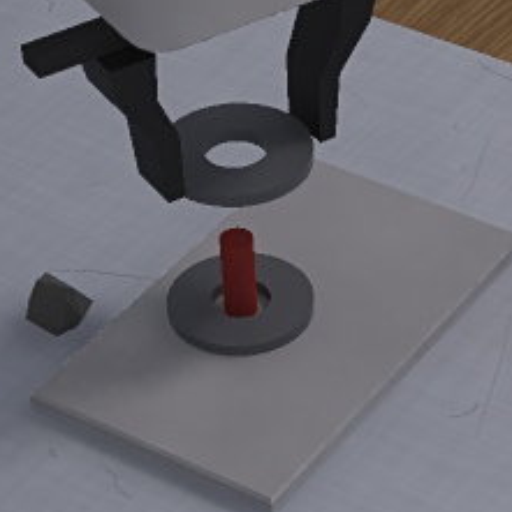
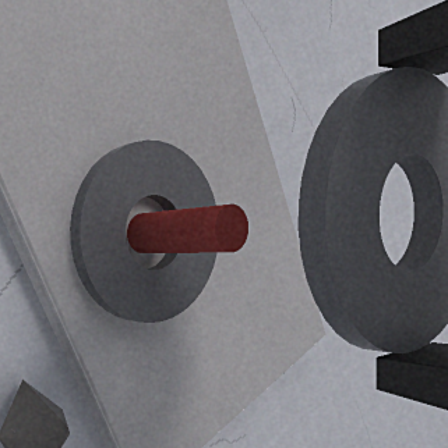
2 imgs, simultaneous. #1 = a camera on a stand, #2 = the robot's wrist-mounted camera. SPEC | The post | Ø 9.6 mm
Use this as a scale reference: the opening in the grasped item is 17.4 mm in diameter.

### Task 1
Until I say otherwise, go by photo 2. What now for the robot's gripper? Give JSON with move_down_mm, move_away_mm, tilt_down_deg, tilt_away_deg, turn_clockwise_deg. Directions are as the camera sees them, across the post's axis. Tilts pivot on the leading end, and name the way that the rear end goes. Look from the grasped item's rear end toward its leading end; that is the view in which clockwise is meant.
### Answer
{"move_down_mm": 0.7, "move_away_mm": -1.5, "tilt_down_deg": 0, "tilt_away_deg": 0, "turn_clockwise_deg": 0}
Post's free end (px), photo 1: (236, 238)
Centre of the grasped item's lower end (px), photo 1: (235, 160)
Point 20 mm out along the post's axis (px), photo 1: (232, 179)
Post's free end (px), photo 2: (232, 228)
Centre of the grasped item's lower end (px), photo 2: (383, 215)
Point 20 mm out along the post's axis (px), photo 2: (332, 222)
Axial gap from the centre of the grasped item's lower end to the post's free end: 27.0 mm
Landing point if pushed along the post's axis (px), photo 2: (237, 224)
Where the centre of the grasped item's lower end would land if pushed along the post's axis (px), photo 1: (241, 240)
